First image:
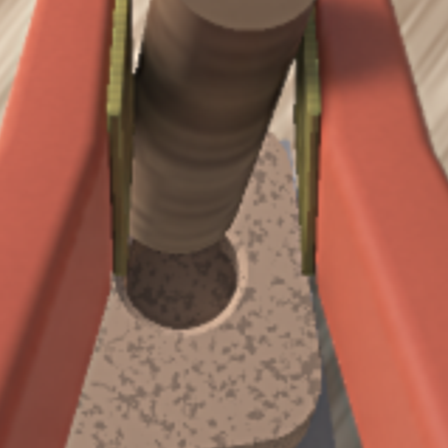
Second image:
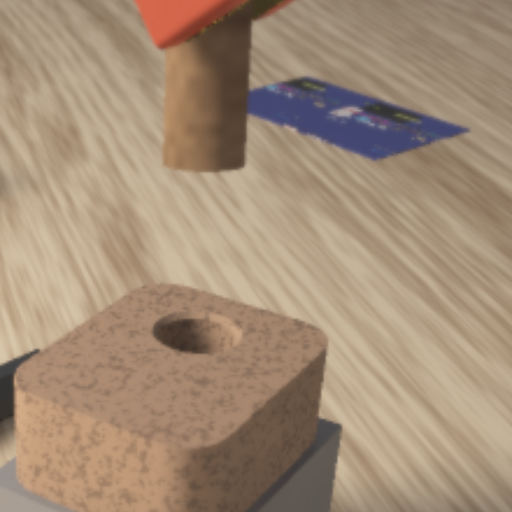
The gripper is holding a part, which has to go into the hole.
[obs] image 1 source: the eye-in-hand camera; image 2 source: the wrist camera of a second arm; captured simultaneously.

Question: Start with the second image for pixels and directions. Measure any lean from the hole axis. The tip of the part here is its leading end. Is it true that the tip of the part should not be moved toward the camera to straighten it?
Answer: Yes
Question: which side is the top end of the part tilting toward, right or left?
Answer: left
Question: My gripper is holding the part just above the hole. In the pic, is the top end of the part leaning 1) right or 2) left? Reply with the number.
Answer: 2
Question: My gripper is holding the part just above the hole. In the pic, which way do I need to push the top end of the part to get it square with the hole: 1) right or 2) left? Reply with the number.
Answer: 1
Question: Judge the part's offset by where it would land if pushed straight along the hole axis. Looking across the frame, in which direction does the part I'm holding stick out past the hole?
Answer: To the left.
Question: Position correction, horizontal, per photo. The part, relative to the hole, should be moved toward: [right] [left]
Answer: Right
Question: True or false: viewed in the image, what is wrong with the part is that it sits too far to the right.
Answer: False
